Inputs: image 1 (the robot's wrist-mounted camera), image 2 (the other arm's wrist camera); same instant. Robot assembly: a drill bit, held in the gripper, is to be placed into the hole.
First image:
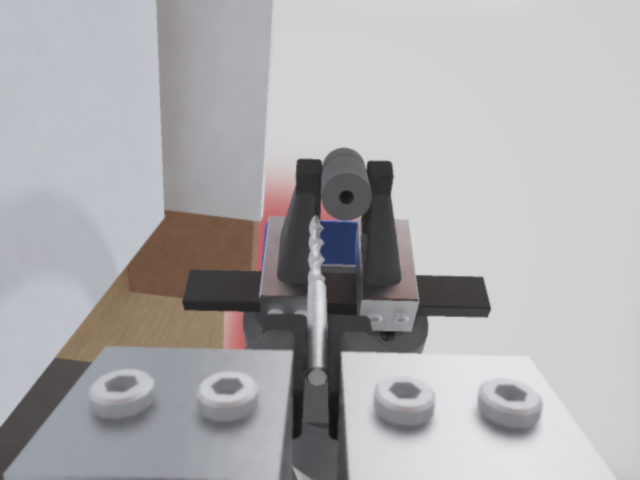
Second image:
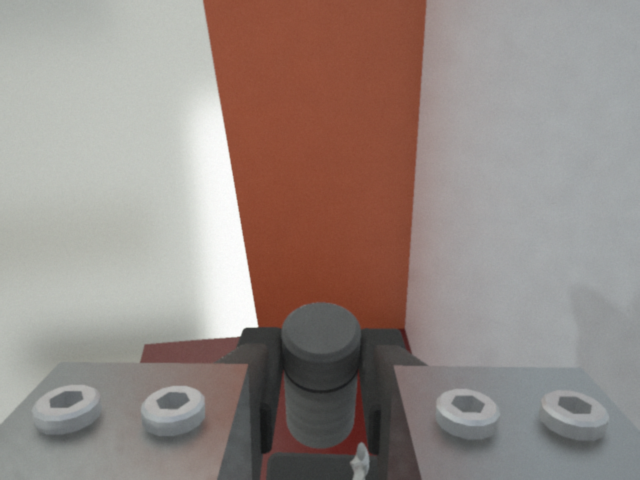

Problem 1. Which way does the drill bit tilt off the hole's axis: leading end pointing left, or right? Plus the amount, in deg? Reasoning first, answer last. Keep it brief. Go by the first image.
Leading end at (316, 221)
50 mm back along its center line: (317, 341)
If it were straight, that would be at (311, 343)
The difference has a component of 6.1 px right
At about 6.3 px/mm, that's 6.1 / 6.3 = 1.0 mm
Its rear end leans asin(1.0 / 50) = 1° that way, so its leading end points left
=> left, 1°
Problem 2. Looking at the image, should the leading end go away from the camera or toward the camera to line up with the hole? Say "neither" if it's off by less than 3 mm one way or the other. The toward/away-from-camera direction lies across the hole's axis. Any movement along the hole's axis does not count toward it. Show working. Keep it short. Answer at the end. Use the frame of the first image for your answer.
Leading end at (316, 221), hole at (346, 197)
Gap along the axis ≈ 0.2 mm
Pushed straight in, it lands at (316, 221)
Its miss has a component of 23.3 px away from the camera
Scale that way ≈ 3.85 px/mm
Offset = 23.3 / 3.85 = 6.1 mm
=> toward
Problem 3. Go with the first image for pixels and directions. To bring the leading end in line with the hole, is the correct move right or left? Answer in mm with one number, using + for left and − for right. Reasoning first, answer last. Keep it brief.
Leading end at (316, 221), hole at (346, 197)
Gap along the axis ≈ 0.2 mm
Pushed straight in, it lands at (316, 221)
Its miss has a component of 30.6 px left
Scale that way ≈ 4.13 px/mm
Offset = 30.6 / 4.13 = 7.4 mm
=> -7.4
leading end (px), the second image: (361, 451)
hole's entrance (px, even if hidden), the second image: (320, 417)
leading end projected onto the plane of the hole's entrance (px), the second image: (361, 451)
